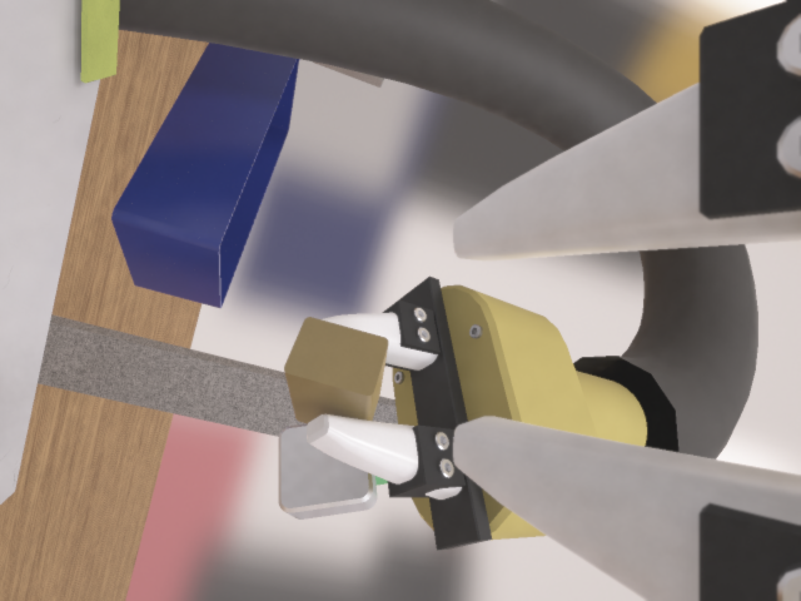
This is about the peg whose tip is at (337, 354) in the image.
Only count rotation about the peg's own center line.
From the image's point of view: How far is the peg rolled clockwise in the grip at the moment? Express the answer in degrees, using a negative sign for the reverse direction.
+22

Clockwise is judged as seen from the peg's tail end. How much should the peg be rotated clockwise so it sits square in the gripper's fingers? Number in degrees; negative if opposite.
+22

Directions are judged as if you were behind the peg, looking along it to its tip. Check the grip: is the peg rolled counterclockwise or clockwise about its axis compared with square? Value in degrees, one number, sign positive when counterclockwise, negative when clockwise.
+22

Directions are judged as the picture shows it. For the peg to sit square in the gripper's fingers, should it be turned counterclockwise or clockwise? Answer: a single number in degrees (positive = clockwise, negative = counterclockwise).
-22
